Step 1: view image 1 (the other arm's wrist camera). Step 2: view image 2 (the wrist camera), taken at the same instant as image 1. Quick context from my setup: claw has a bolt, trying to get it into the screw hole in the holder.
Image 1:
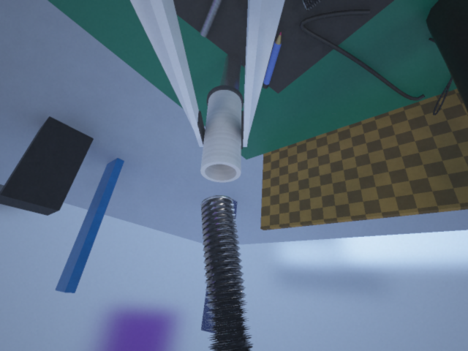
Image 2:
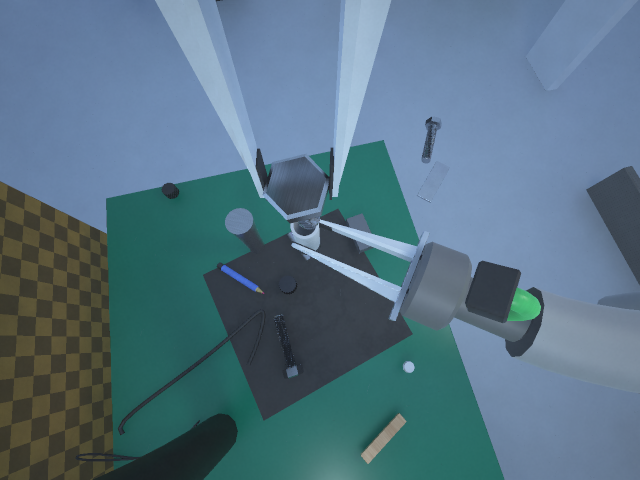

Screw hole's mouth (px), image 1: (220, 172)
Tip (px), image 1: (217, 202)
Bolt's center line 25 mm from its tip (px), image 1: (221, 243)
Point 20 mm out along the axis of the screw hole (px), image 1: (219, 200)
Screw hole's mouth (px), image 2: (304, 224)
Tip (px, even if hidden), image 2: (308, 218)
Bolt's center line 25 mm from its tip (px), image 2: (306, 213)
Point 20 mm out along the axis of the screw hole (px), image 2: (303, 218)
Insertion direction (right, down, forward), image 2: [0.00, 0.23, 0.97]
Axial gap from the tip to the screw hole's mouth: 23.9 mm
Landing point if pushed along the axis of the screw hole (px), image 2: (310, 226)
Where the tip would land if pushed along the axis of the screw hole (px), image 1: (219, 168)
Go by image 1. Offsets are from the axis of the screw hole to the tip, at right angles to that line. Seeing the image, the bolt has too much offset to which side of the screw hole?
The left
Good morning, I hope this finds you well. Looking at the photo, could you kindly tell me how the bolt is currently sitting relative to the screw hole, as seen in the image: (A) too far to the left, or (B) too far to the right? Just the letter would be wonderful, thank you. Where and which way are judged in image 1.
A
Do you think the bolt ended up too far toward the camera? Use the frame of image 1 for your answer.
Yes
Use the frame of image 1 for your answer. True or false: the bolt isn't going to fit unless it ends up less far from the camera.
False
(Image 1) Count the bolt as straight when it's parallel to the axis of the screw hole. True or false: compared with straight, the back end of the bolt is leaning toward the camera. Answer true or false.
true
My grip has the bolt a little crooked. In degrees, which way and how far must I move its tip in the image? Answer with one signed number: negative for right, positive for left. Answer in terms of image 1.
-8°
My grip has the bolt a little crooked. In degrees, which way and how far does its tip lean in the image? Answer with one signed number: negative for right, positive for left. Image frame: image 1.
8°
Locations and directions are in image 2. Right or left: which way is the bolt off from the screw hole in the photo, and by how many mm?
Right, 4.7 mm
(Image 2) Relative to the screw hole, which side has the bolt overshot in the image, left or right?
Right
